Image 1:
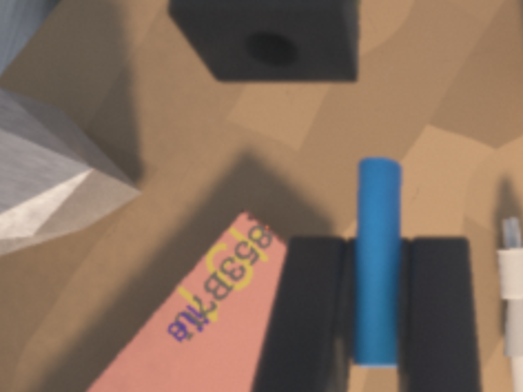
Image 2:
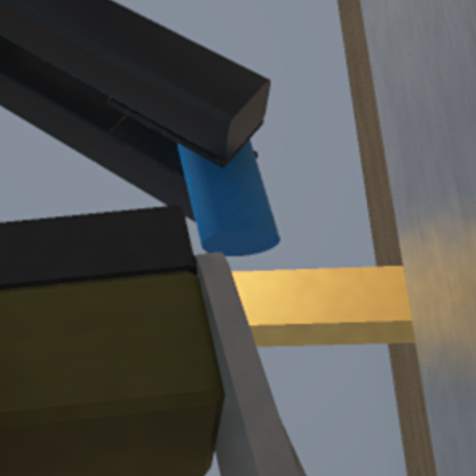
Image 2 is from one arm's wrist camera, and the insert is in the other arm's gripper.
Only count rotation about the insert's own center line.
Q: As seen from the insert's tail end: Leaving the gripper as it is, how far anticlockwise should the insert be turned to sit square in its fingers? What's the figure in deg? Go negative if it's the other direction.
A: -6.1

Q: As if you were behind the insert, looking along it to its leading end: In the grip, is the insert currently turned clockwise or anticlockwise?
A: Anticlockwise

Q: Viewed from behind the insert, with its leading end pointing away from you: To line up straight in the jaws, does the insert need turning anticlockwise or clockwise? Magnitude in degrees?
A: Clockwise, 6.1°
